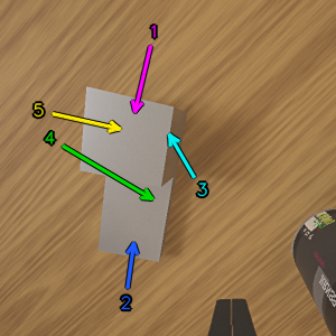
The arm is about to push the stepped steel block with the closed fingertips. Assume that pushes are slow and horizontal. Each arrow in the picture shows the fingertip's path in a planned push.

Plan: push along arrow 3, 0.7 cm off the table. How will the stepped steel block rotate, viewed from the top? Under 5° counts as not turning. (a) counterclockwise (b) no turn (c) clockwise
a
